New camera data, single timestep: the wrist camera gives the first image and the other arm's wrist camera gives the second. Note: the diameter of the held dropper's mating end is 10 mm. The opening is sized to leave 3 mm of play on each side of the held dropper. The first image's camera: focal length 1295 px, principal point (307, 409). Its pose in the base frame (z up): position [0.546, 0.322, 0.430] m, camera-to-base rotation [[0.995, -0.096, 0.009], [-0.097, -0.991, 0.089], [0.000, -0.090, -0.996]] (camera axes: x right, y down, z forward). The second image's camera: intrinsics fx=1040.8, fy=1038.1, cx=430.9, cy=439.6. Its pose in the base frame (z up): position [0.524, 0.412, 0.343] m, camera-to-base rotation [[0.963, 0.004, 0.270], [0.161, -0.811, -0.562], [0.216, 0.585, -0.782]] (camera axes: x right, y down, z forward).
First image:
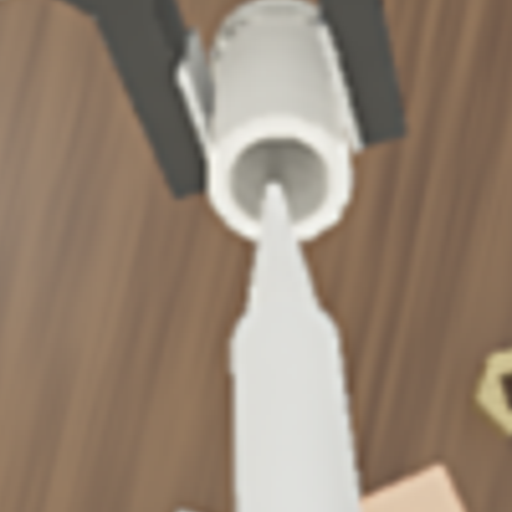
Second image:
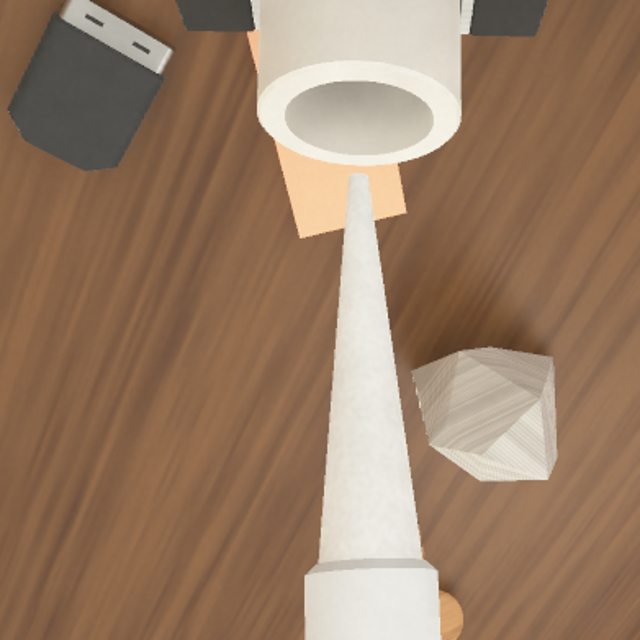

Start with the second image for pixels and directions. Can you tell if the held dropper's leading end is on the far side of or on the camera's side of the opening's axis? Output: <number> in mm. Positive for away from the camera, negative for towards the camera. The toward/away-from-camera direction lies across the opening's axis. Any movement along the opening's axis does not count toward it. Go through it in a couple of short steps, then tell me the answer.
The second image: tip at (358, 177), opening at (359, 120)
The first image: tip at (273, 189), opening at (279, 182)
Let g be the gap along the axis, d the offset away from the second image's camera, and s the offset to the right in the second image
s ≈ -0.1 mm
In the second image it looks 5.6 mm out along the axis: 0.88 g + 0.48 d = 5.6
In the first image it looks 1.1 mm out along the axis: 0.47 g + 0.85 d - 0.24 s = 1.1
Solving: g = 8.1 mm, d = -3.2 mm
Answer: -3.2
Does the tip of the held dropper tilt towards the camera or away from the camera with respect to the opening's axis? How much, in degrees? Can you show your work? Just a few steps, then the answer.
If it were straight, the held dropper would be seen about 64° from end-on
It's seen about 64° from end-on
Its back end leans 64 - 64 = 0°
Answer: 0°
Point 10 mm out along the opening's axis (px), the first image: (279, 214)
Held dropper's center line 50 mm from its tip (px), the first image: (288, 386)
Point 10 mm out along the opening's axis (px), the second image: (358, 206)
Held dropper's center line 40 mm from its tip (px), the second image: (370, 563)
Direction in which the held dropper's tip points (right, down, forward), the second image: [-0.04, -0.98, 0.20]
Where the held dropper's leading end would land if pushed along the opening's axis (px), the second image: (359, 105)
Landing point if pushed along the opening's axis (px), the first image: (273, 163)
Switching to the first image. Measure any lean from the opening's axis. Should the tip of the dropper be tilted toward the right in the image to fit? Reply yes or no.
yes
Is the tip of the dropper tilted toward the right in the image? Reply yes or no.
no
